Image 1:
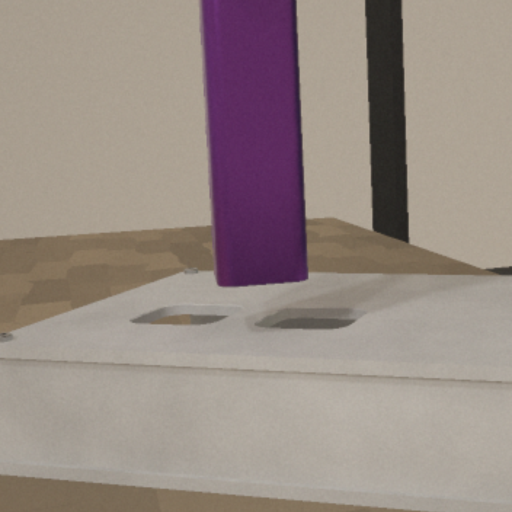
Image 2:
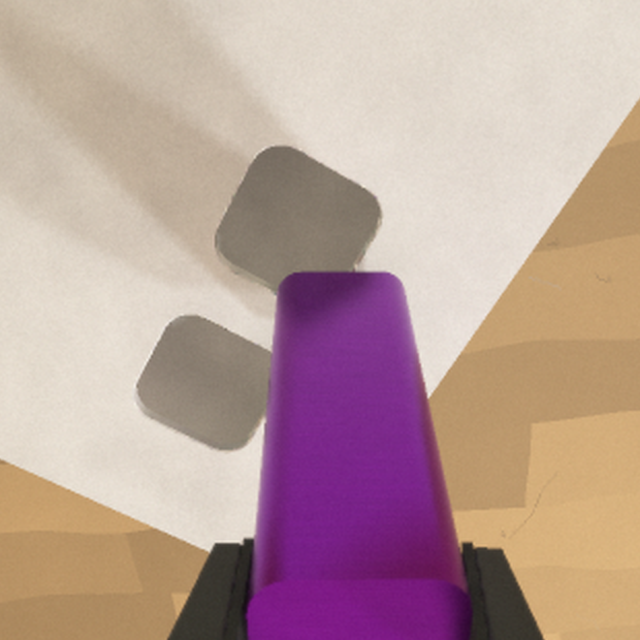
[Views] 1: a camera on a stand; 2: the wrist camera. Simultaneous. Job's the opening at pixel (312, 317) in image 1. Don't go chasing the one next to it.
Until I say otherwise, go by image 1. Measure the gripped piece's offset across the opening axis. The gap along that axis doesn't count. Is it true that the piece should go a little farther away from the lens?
Yes
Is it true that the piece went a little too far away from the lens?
No
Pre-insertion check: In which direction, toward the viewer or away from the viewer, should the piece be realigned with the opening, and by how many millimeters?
Away from the viewer, 12.0 mm
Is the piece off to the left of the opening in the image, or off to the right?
It's off to the left.
